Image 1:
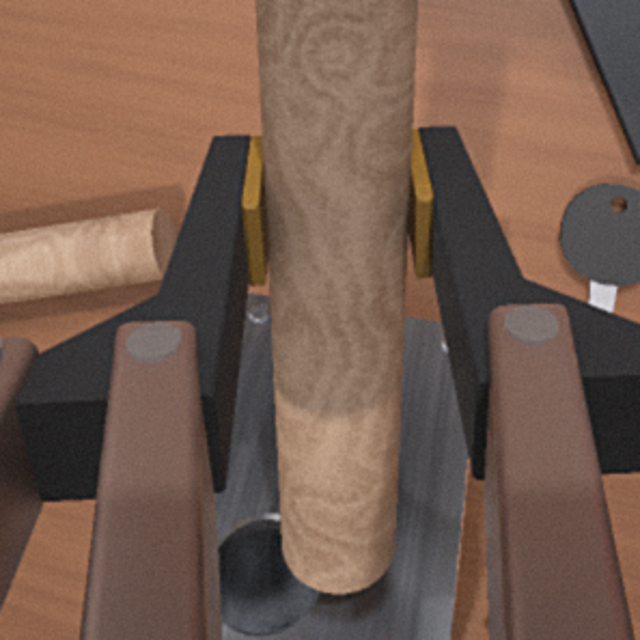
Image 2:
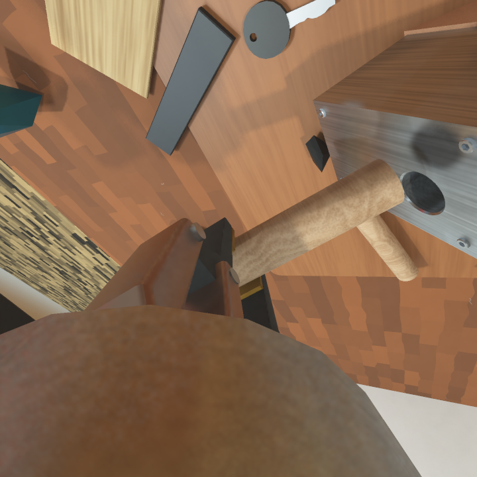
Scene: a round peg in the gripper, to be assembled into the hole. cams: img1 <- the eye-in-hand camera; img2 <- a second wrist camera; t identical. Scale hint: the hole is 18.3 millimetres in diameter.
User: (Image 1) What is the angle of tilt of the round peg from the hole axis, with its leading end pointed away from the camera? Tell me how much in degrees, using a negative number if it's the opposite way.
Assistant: -11

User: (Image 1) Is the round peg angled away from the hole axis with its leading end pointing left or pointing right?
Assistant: Left
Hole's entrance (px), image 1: (264, 571)
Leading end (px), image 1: (338, 540)
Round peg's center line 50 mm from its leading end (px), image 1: (337, 289)
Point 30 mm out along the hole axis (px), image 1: (249, 479)
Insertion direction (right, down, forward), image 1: [0.01, 0.77, 0.64]
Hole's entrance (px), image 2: (420, 193)
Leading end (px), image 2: (388, 181)
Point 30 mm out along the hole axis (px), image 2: (354, 239)
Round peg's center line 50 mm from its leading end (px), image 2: (264, 247)
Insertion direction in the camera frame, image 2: [0.82, -0.57, 0.00]
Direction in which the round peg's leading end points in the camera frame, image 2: [0.86, -0.48, -0.18]
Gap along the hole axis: 1.0 cm
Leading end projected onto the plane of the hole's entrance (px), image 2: (411, 164)
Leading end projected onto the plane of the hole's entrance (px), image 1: (339, 569)
